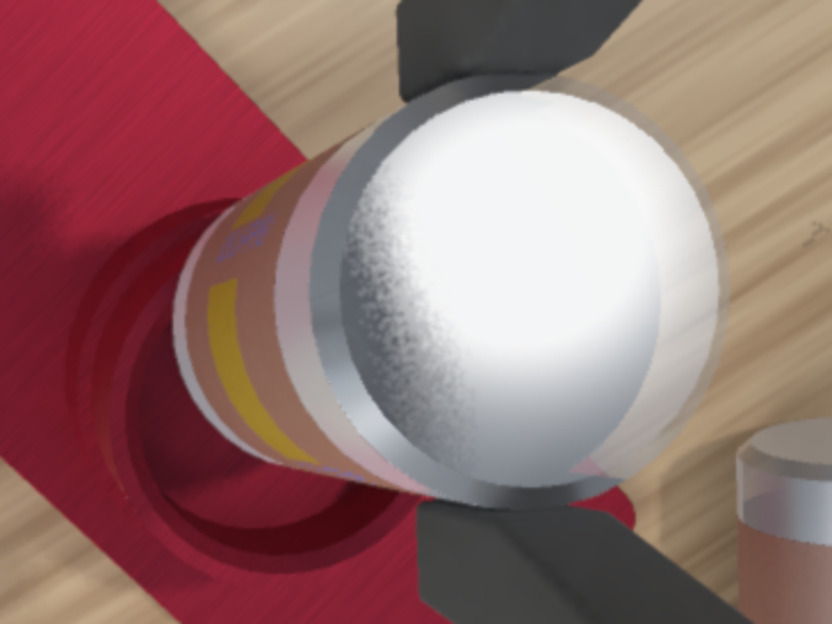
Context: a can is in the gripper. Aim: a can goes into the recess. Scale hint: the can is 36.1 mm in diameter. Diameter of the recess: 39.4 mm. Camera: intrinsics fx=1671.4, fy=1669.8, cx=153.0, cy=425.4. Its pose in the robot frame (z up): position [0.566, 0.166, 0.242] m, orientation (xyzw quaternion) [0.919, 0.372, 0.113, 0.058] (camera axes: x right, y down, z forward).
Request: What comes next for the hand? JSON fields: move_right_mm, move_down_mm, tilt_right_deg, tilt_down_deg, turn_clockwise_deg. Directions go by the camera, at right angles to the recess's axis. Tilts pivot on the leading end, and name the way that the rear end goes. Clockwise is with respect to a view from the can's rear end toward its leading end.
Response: {"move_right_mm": -1.4, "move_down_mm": 12.1, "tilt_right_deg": 1, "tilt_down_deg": 10, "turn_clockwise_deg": 0}
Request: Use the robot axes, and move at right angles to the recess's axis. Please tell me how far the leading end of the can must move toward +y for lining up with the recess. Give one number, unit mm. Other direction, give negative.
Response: -10
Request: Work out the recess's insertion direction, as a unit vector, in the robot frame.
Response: [0.00, 0.00, -1.00]
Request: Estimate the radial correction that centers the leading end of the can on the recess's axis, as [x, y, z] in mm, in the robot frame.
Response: [7.6, -9.6, 0.0]
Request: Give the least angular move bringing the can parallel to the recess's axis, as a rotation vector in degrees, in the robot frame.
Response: [6, 8, 0]
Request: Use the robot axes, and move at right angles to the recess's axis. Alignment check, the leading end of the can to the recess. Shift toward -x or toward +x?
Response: +x
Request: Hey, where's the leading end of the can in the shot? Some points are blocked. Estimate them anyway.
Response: (312, 325)
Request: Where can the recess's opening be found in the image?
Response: (290, 413)
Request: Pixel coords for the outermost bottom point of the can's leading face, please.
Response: (315, 452)
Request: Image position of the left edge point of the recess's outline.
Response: (140, 417)
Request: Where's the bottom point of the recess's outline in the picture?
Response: (288, 559)
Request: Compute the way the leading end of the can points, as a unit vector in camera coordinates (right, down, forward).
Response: [-0.14, -0.02, 0.99]
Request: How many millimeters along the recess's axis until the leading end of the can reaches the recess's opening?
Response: 5 mm
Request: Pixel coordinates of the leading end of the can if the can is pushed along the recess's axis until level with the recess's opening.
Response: (302, 320)
